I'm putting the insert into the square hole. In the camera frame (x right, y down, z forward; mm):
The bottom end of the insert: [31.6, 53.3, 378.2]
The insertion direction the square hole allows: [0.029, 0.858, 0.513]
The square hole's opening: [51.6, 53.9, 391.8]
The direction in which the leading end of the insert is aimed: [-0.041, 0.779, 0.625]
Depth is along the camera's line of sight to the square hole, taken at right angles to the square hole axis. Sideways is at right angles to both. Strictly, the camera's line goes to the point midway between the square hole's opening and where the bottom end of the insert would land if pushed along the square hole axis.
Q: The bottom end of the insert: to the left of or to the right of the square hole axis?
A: left

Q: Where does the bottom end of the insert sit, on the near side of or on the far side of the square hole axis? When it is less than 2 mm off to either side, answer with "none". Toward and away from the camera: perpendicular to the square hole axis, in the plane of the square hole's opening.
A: near side

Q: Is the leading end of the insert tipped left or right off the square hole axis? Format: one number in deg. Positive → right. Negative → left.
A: -5

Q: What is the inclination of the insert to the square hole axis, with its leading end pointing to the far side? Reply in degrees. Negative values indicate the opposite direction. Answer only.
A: 7
